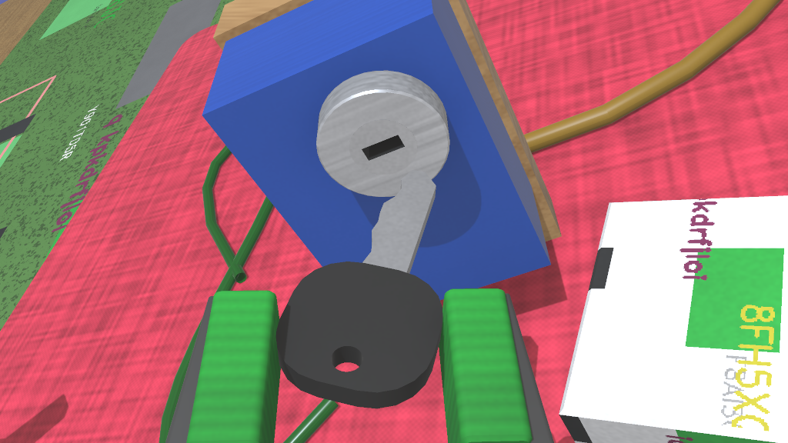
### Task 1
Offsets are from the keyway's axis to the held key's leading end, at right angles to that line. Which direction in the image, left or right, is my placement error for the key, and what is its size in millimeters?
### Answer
Right, 6.2 mm
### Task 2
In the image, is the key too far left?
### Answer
No
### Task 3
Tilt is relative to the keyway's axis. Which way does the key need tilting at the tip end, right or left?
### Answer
Left
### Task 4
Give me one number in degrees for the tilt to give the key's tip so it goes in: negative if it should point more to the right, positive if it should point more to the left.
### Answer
+15°
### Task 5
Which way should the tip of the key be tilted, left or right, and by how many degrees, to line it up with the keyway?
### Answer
Left, 15 degrees
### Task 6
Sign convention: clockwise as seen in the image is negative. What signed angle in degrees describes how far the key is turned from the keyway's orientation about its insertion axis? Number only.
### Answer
-27
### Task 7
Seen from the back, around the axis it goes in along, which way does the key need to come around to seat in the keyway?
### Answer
Counterclockwise
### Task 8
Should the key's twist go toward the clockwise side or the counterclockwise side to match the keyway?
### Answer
counterclockwise
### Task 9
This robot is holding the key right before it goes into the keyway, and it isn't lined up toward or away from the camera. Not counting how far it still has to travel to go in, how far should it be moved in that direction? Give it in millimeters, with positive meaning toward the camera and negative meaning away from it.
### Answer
-6.8 mm
